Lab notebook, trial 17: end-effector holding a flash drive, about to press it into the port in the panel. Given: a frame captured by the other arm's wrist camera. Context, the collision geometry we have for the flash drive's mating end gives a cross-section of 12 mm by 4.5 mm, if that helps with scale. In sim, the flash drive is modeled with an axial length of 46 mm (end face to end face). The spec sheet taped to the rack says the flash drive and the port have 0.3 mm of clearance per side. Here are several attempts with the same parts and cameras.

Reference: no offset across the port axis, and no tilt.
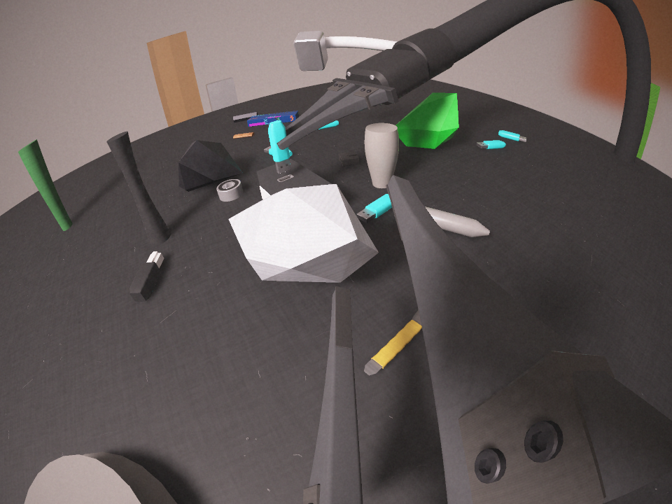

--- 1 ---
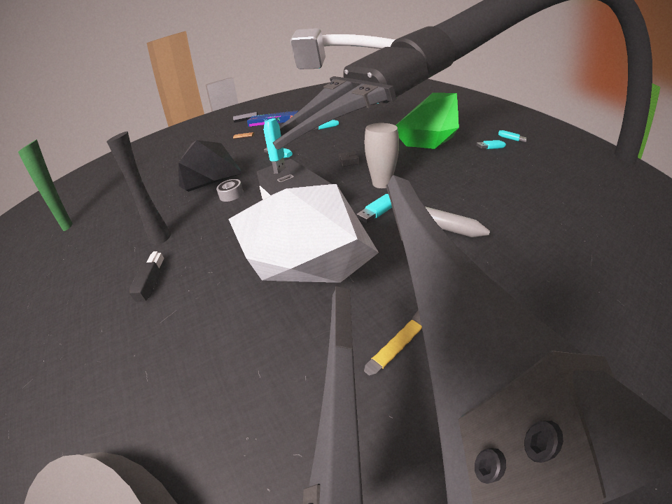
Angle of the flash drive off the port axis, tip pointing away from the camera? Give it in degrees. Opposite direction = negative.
-2

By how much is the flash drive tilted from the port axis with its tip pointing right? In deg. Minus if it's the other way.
0
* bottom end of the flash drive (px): (279, 170)
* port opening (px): (285, 178)
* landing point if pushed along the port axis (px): (282, 181)
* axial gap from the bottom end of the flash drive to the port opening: 11 mm

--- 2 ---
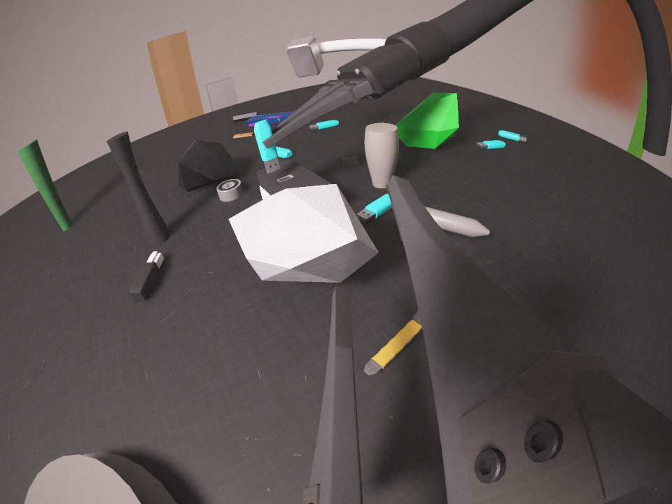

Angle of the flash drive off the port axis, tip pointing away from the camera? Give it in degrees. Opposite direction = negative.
-7

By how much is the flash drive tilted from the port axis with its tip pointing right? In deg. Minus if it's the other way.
+4
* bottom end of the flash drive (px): (273, 170)
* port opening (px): (285, 178)
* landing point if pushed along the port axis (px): (275, 179)
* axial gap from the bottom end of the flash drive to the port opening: 9 mm

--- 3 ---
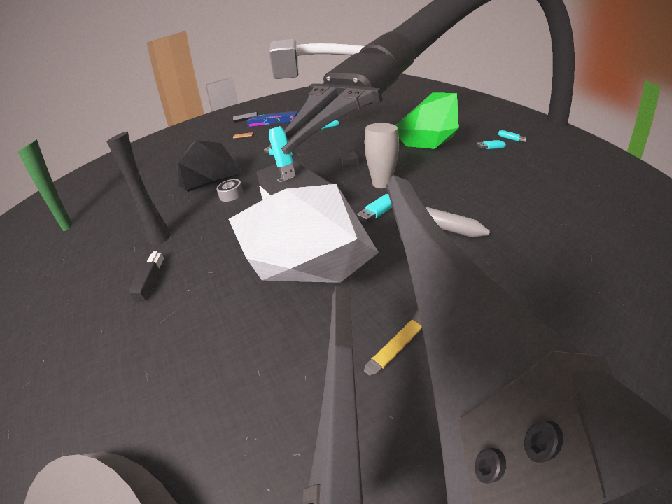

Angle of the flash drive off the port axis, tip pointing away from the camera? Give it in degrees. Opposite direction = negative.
-15

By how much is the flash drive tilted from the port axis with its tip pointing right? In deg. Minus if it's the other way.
+5
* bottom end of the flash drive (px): (289, 177)
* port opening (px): (285, 178)
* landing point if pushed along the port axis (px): (289, 179)
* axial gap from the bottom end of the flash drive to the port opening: 2 mm

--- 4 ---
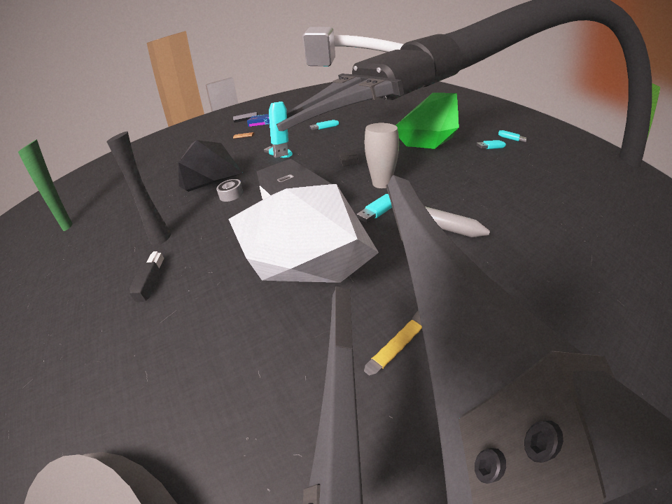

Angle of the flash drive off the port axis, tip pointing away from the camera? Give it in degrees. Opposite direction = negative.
-4

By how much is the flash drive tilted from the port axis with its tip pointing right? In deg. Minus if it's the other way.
-5
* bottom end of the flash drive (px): (280, 155)
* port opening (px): (285, 178)
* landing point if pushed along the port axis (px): (285, 180)
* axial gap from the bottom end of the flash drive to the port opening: 24 mm

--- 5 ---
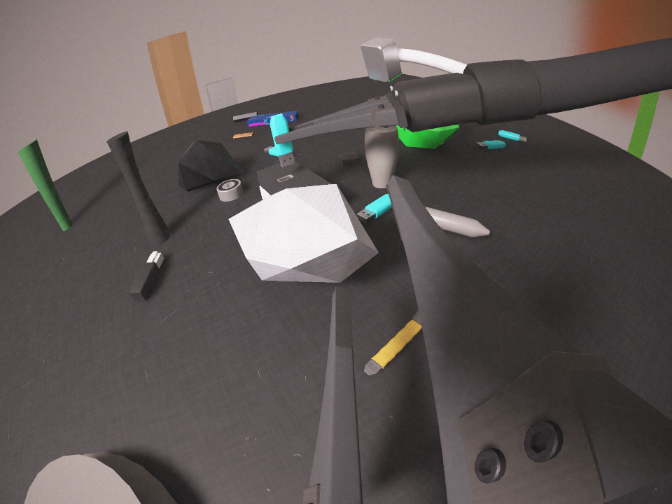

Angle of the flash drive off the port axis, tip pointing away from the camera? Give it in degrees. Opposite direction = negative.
-2

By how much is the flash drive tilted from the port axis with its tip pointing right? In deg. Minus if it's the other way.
+3
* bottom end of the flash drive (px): (288, 164)
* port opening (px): (285, 178)
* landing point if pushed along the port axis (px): (290, 176)
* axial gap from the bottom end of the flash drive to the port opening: 12 mm

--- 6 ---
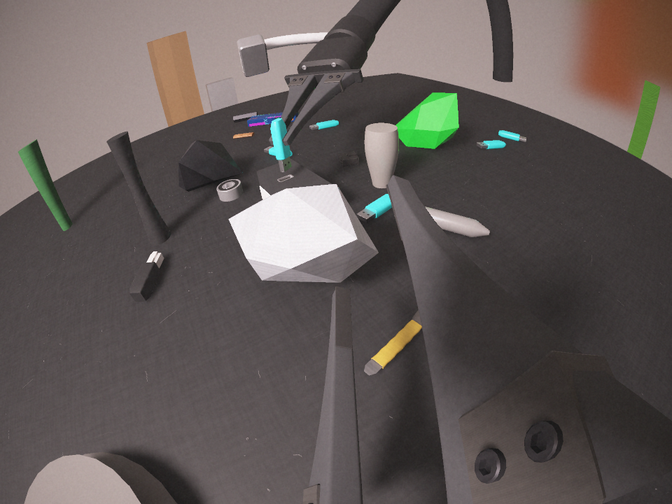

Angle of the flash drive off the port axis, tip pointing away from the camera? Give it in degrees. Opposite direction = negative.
-2

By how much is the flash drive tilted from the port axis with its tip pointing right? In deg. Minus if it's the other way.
+1
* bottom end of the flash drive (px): (286, 169)
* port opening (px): (285, 178)
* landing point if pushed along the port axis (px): (287, 177)
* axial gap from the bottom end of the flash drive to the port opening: 8 mm

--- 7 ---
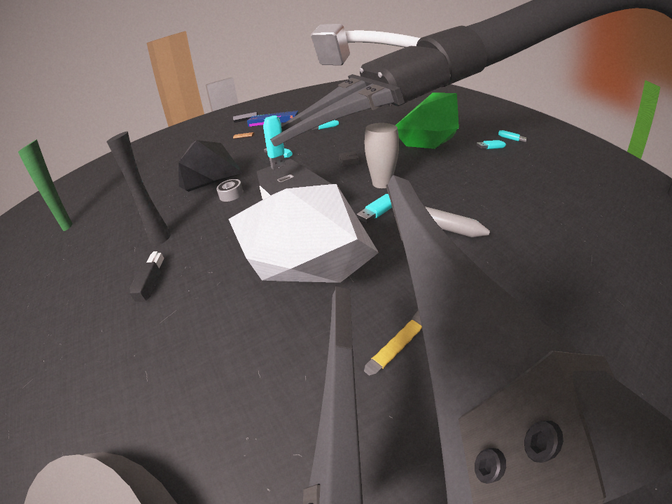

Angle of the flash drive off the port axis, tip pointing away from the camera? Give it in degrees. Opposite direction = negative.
+4

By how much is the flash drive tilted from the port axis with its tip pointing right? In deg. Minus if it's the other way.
-2
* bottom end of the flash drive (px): (278, 166)
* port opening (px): (285, 178)
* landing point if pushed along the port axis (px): (280, 180)
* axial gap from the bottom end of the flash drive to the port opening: 13 mm
